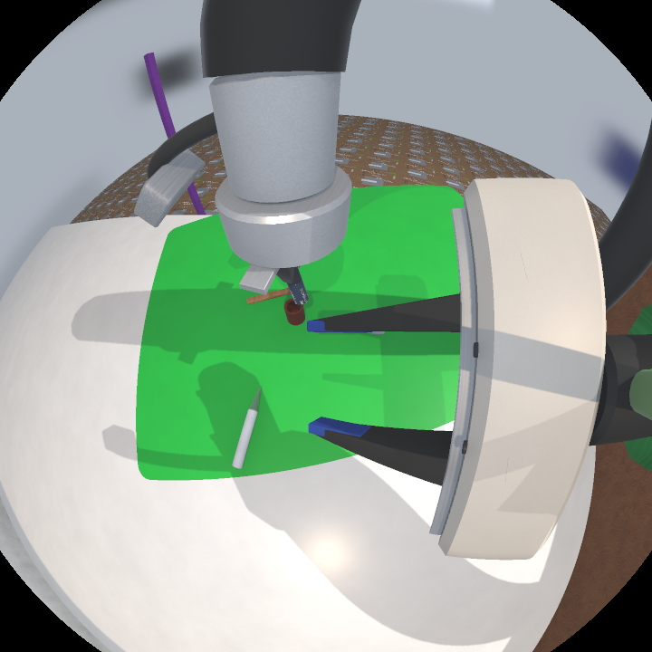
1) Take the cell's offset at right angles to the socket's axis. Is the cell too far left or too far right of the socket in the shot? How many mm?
Right, 9.5 mm
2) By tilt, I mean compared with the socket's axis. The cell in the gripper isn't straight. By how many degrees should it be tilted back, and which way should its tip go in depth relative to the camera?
10°, tip away from the camera
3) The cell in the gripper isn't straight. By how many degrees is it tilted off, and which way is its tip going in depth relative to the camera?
10°, tip toward the camera
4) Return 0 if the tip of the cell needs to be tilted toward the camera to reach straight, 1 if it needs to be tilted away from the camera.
1
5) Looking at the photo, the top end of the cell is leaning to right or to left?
left
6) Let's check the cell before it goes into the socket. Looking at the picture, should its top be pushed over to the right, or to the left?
Right
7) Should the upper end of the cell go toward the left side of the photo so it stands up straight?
No
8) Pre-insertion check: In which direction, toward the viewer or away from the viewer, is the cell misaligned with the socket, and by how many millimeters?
Toward the viewer, 14.1 mm
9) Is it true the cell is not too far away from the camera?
Yes
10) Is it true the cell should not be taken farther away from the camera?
No
